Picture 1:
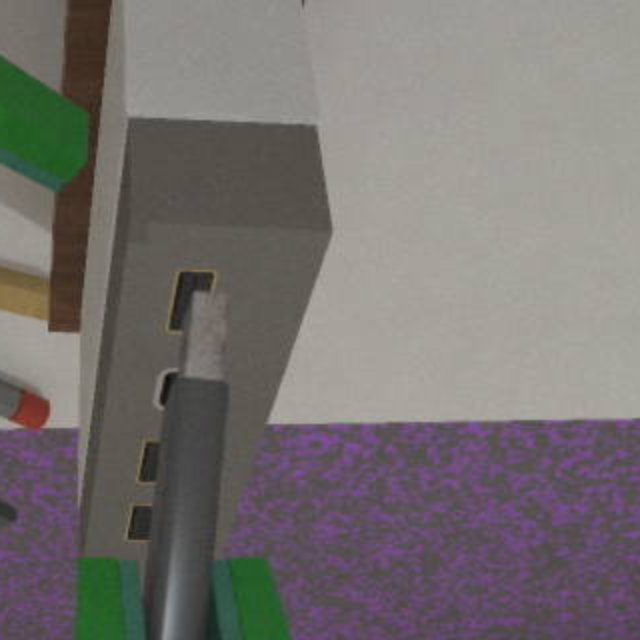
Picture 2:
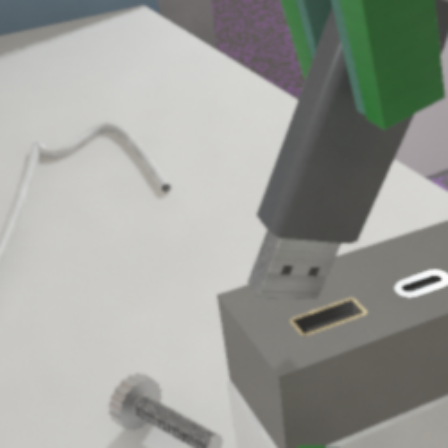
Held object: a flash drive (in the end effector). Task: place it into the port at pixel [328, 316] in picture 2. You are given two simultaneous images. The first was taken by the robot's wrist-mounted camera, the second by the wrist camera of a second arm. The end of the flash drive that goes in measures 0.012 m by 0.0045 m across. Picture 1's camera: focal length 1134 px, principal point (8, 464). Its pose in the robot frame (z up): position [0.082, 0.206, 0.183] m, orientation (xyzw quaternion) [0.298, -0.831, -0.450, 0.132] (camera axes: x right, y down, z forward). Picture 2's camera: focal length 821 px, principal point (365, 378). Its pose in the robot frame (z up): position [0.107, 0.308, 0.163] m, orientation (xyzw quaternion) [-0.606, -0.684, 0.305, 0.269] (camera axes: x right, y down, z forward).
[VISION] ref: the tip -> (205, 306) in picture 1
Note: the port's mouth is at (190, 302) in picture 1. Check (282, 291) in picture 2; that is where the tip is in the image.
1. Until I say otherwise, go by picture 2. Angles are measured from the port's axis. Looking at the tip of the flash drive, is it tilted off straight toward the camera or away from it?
Toward

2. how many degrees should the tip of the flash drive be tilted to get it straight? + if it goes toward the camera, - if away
-6°
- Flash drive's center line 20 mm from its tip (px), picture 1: (189, 456)
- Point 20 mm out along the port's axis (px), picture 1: (197, 416)
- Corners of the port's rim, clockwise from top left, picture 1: (179, 270), (215, 272), (201, 332), (167, 330)
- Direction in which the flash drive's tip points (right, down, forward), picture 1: [0.13, -0.97, 0.18]
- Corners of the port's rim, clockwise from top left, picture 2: (291, 320), (351, 299), (365, 313), (303, 335)
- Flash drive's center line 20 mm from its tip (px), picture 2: (325, 186)
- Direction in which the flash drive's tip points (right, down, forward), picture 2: [-0.39, 0.77, 0.51]
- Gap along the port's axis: 8.3 mm
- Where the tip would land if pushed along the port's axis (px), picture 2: (285, 330)
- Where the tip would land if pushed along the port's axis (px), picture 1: (202, 260)
